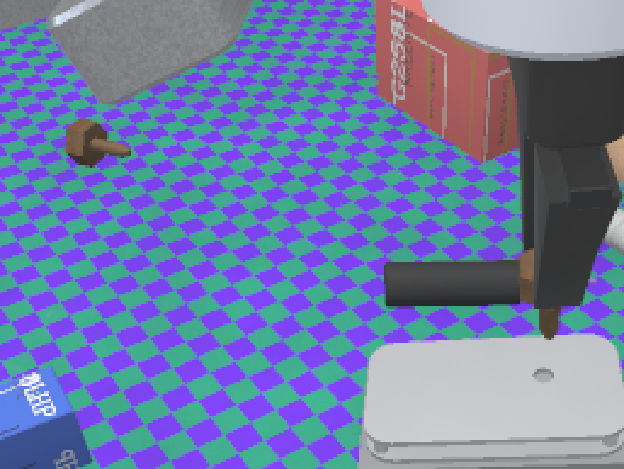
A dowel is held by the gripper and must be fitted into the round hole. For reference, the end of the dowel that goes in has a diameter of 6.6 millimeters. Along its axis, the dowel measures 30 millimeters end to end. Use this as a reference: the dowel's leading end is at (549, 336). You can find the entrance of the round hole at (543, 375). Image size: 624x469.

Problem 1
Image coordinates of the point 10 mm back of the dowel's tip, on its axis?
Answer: (549, 313)
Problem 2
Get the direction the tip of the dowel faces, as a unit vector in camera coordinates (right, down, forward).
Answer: [0.12, 0.69, 0.72]
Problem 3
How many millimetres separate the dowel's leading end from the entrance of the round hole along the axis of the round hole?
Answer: 20.3 mm
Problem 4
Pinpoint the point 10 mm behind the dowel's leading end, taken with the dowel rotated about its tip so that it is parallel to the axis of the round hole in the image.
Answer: (549, 313)
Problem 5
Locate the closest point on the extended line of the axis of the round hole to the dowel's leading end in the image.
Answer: (544, 331)
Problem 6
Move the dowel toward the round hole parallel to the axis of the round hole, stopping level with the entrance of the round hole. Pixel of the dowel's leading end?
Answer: (547, 380)
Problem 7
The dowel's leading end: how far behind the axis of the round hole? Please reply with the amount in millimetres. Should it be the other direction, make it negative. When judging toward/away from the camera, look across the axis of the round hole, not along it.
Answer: -2.8
